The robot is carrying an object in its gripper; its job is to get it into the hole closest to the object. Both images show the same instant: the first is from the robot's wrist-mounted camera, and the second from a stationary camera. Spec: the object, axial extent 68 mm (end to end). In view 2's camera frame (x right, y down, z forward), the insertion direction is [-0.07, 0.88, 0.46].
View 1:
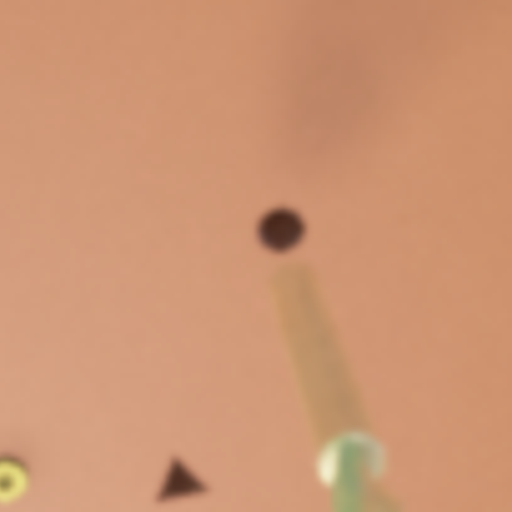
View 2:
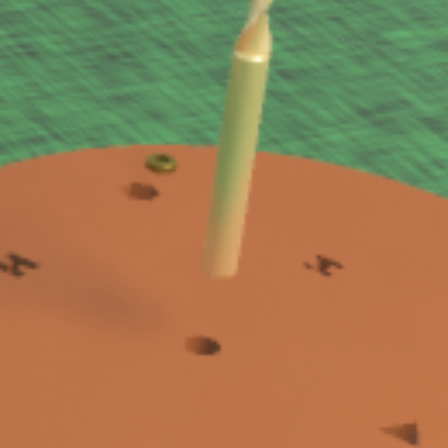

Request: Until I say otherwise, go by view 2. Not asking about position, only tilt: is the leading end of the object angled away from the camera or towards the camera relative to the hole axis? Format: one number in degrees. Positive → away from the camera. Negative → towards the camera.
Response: 0

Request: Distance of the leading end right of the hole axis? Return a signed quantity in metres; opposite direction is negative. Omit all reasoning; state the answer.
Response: 0.0006
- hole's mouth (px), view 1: (281, 230)
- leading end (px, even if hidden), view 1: (293, 282)
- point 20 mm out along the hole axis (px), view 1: (310, 319)
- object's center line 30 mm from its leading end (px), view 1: (352, 462)
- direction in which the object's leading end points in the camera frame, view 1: [-0.11, -0.30, 0.95]
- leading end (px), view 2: (217, 271)
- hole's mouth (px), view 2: (201, 345)
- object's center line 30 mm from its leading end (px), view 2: (251, 54)
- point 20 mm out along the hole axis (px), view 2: (222, 206)
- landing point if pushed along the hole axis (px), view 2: (206, 347)
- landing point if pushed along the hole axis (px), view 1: (278, 236)

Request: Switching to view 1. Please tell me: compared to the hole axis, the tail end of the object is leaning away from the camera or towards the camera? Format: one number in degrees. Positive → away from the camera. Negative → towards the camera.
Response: 0
